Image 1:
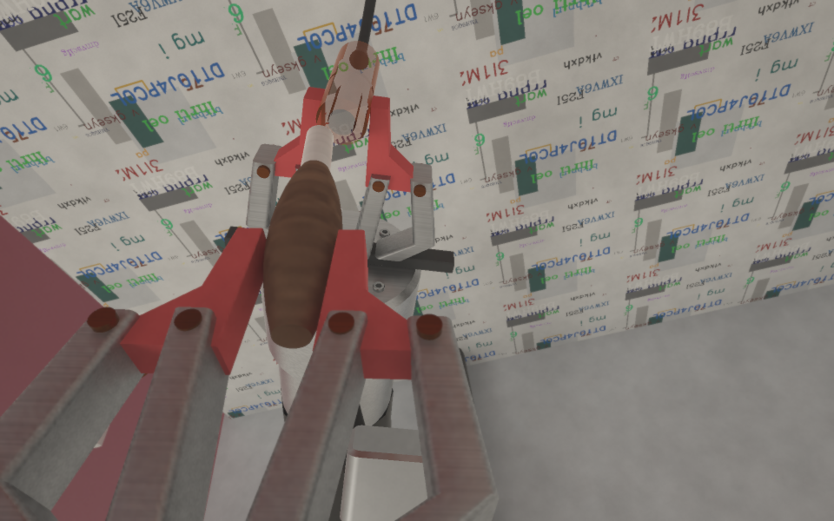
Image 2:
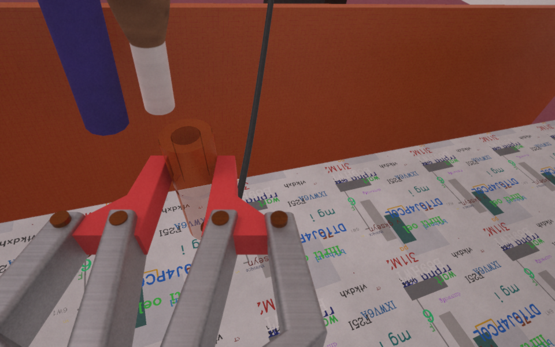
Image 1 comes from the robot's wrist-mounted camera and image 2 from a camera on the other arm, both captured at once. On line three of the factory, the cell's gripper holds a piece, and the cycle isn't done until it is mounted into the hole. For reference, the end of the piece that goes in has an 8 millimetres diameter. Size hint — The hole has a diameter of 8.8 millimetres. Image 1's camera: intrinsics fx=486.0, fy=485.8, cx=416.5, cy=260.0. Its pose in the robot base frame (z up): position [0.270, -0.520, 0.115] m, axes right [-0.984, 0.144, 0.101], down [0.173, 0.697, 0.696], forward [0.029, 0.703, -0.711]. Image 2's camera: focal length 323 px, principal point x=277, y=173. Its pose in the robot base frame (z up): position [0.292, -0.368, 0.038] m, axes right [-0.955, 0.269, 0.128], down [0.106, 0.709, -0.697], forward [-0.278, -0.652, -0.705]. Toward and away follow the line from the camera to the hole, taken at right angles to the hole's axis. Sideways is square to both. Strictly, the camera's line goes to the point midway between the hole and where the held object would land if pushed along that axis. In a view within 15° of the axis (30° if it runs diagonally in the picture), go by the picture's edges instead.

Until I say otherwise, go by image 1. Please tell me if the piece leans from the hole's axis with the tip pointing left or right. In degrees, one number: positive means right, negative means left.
-5

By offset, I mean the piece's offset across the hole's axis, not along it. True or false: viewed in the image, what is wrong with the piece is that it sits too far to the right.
False
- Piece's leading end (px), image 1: x=320, y=136
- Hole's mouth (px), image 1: x=341, y=122
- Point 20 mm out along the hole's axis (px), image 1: x=331, y=157
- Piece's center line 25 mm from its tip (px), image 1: x=313, y=186
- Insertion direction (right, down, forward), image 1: [0.03, -0.70, 0.71]
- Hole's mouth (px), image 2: x=185, y=134
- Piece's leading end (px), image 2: x=160, y=107
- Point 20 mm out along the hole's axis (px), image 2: x=169, y=74
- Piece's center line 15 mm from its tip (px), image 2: x=150, y=55
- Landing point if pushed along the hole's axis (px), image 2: x=168, y=134
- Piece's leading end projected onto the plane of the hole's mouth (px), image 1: x=325, y=120

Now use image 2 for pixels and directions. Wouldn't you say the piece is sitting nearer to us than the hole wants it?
No

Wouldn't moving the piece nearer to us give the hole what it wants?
Yes

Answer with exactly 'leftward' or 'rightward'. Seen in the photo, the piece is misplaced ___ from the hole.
leftward

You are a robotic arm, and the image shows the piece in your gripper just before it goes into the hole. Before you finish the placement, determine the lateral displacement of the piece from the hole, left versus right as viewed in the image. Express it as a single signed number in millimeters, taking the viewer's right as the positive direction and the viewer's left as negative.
-5 mm
